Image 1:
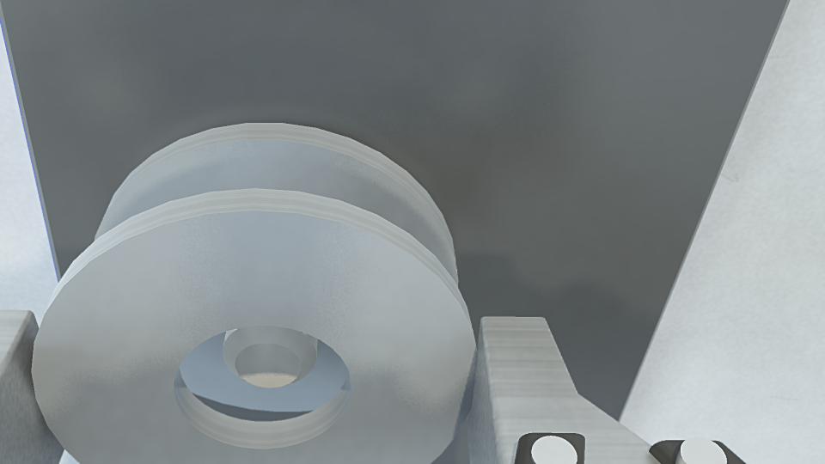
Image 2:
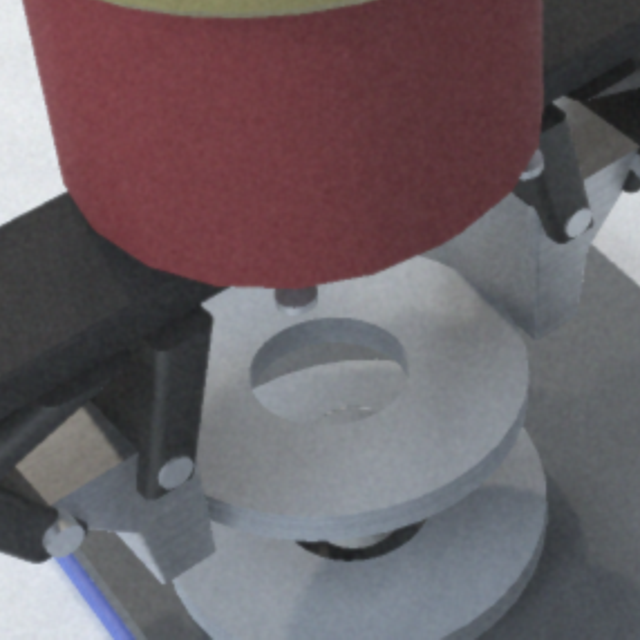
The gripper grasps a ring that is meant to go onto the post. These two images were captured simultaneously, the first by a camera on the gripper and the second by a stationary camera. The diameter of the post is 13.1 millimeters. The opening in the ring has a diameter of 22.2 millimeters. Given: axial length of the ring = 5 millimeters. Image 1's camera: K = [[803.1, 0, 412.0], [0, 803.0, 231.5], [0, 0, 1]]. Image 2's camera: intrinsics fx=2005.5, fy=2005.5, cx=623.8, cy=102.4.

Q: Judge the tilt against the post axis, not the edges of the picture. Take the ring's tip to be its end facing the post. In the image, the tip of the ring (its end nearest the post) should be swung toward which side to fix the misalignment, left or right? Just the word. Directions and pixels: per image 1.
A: right
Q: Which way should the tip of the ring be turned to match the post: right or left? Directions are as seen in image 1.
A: Right
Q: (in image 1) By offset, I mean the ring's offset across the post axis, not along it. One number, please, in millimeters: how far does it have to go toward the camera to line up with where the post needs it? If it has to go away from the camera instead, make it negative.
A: -4.3 mm
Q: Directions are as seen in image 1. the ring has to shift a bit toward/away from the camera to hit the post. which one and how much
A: away, 4.3 mm
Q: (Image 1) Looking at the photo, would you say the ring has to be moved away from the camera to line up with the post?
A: Yes
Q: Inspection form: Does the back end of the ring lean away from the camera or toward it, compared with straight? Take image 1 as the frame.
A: The back end leans 3° toward the camera.
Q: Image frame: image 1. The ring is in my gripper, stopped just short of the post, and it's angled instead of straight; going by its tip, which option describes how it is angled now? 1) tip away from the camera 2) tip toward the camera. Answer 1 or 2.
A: 1
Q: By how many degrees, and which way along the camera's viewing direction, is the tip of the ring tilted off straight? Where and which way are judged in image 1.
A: 3° away from the camera
